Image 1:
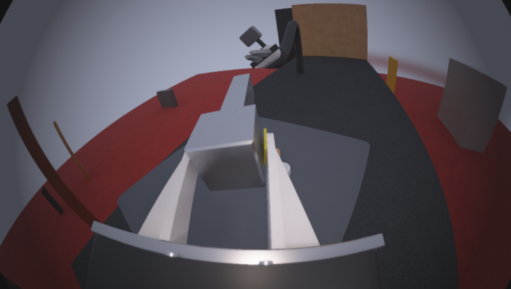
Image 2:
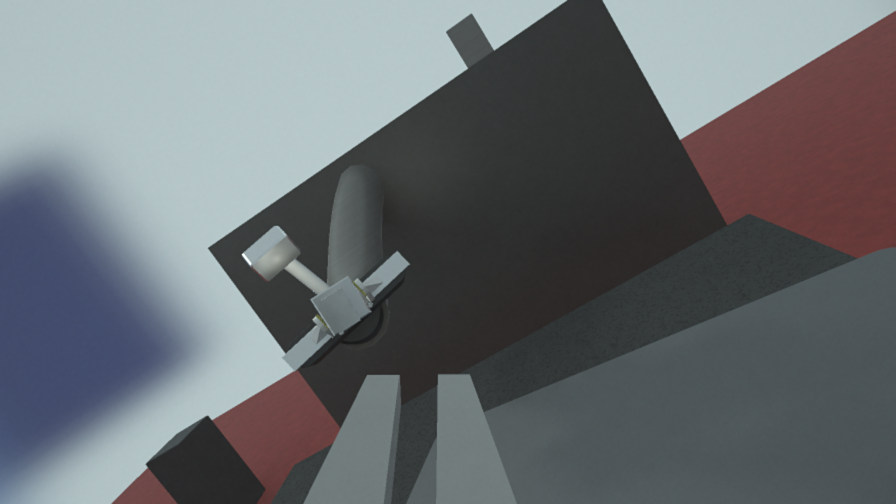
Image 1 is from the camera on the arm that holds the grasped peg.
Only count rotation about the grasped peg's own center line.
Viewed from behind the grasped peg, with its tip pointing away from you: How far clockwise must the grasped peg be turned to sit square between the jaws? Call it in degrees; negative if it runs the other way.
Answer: 11
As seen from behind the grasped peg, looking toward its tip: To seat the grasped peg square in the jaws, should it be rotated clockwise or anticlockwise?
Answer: clockwise
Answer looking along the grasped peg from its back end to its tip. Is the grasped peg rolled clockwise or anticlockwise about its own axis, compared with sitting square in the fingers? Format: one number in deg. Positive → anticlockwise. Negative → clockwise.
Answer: 11
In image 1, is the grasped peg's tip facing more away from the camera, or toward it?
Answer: away
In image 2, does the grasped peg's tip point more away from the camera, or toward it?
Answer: toward
